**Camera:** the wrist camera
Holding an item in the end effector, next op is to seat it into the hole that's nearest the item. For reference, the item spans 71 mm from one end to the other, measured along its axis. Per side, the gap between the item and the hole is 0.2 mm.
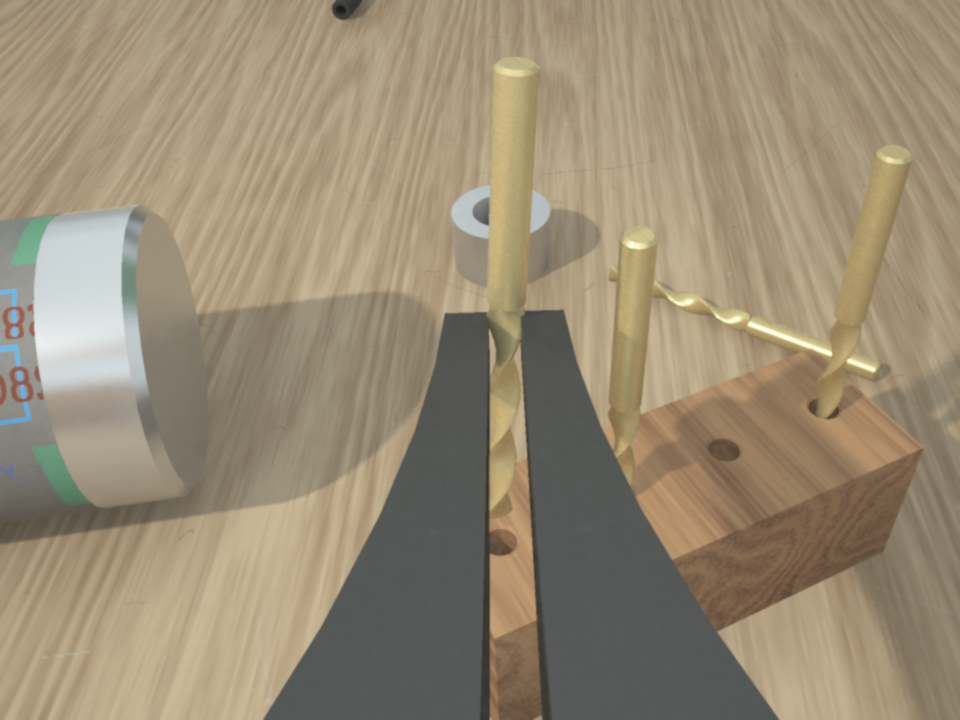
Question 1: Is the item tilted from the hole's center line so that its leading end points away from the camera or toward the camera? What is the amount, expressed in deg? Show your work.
If it were straight, the item would be seen about 39° from end-on
It's seen about 44° from end-on
Its back end leans 44 - 39 = 5° away from the camera, so its leading end points toward the camera
Final answer: Toward, 5 degrees
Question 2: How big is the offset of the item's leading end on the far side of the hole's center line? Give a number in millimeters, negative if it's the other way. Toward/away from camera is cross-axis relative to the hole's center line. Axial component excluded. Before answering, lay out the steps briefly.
Leading end at (497, 512), hole at (500, 540)
Gap along the axis ≈ 10.5 mm
Pushed straight in, it lands at (498, 553)
Its miss has a component of 13.2 px toward the camera
Scale that way ≈ 4.97 px/mm
Offset = 13.2 / 4.97 = 2.7 mm
Final answer: -2.7
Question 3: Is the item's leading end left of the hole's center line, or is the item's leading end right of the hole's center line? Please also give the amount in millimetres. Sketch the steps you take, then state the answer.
Leading end at (497, 512), hole at (500, 540)
Gap along the axis ≈ 10.5 mm
Pushed straight in, it lands at (498, 553)
Its miss has a component of 2.2 px left
Scale that way ≈ 6.09 px/mm
Offset = 2.2 / 6.09 = 0.4 mm
Final answer: Left, 0.4 mm
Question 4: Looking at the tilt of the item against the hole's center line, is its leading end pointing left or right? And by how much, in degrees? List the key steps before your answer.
Leading end at (497, 512)
50 mm back along its center line: (509, 231)
If it were straight, that would be at (485, 250)
The difference has a component of 24.6 px right
At about 8.12 px/mm, that's 24.6 / 8.12 = 3.0 mm
Its back end leans asin(3.0 / 50) = 3° that way, so its leading end points left
Final answer: Left, 3 degrees
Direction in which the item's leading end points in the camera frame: [-0.02, 0.80, 0.60]
